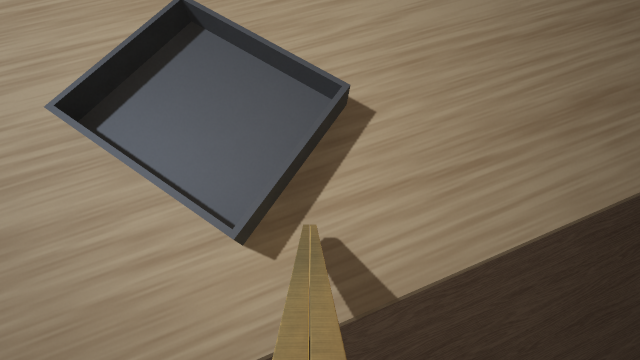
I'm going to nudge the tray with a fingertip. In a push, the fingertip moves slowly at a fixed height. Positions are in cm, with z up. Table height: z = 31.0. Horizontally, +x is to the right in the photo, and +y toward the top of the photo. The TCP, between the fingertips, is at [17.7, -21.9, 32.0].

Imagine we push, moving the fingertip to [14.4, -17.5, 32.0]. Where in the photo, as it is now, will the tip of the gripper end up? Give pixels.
[256, 162]

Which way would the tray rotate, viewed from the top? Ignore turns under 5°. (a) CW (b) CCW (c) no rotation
c

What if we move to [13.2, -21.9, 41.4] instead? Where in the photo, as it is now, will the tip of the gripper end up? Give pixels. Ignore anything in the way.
[135, 166]
